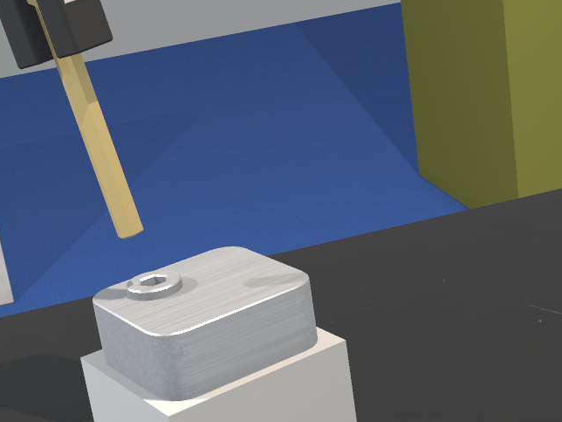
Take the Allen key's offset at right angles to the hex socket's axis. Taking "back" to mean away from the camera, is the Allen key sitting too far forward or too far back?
too far forward

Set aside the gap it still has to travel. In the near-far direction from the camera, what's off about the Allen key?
It's too near the camera.

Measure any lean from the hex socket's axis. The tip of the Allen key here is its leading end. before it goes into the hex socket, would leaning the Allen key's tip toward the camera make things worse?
yes

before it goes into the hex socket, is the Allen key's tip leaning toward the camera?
yes

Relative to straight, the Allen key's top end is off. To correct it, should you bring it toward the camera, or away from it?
toward

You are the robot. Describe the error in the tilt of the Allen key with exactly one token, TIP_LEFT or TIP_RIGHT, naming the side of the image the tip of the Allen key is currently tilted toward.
TIP_RIGHT

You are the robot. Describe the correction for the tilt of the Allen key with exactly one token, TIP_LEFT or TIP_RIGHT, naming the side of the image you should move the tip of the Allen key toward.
TIP_LEFT

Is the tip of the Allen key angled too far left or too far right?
Too far right

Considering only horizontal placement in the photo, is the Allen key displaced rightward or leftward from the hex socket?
It's displaced leftward.

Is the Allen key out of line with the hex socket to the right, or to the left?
left

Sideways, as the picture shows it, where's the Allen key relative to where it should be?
Too far left
